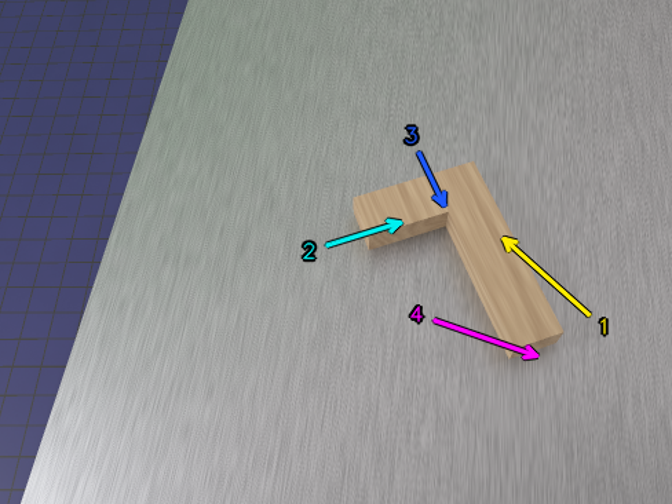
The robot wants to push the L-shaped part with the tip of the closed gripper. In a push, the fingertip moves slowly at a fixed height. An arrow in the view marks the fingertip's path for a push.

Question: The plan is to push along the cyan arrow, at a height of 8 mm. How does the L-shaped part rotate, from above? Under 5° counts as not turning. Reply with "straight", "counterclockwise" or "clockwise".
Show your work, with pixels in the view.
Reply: The push goes from (327, 245) to (399, 222).
In the view, it goes mostly right.
The center of mass is at (462, 241).
The push's line passes above the center of mass.
Pushing right, above the center of mass, turns it clockwise.
Answer: clockwise
